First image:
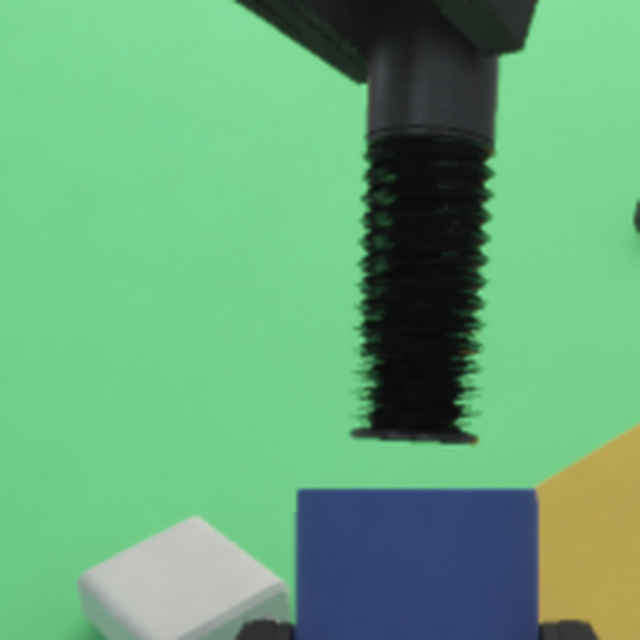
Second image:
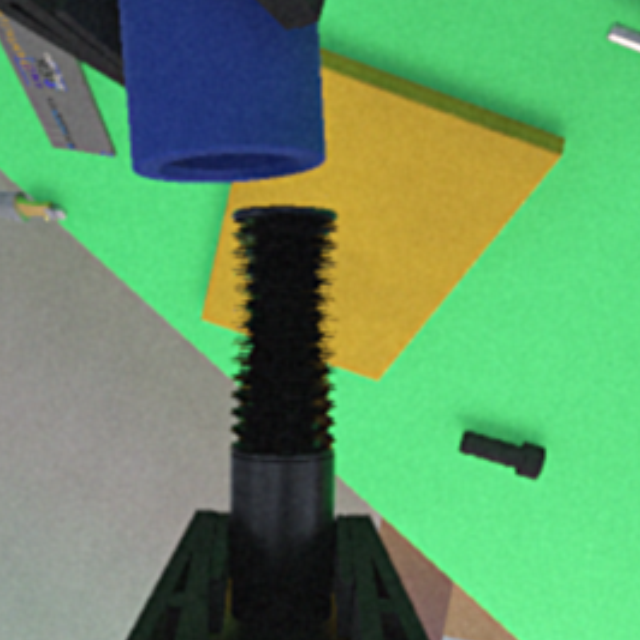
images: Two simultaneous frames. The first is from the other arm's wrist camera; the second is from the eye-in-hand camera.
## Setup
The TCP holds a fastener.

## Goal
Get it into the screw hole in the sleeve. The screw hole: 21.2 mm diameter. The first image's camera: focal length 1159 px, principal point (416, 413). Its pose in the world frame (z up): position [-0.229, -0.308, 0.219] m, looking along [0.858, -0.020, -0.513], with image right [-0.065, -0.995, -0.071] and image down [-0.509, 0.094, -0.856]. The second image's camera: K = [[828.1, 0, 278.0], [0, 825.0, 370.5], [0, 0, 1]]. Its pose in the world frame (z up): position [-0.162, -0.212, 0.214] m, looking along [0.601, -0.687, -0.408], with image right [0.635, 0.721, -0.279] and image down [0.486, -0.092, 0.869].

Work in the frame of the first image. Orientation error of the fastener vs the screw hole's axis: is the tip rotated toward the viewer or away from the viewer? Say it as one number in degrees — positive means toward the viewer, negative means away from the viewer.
-2.4
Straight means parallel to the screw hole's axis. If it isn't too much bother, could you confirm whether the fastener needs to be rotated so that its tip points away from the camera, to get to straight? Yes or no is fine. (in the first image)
No
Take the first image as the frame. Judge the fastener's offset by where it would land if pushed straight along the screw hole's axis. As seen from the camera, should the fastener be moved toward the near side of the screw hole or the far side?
near
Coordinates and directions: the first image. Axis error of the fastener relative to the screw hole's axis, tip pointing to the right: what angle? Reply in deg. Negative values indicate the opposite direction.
-3.2
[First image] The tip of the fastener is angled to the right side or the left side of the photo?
It is angled to the left side.
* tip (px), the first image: (413, 442)
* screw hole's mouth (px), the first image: (416, 488)
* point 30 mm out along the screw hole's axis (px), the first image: (416, 268)
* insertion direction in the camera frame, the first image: [0.00, 1.00, -0.06]
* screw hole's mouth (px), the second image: (229, 167)
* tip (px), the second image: (285, 211)
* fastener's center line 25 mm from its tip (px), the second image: (283, 350)
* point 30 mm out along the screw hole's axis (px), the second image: (241, 345)
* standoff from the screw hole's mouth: 7 mm
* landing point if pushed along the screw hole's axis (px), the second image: (282, 173)
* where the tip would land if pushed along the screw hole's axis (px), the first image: (413, 488)
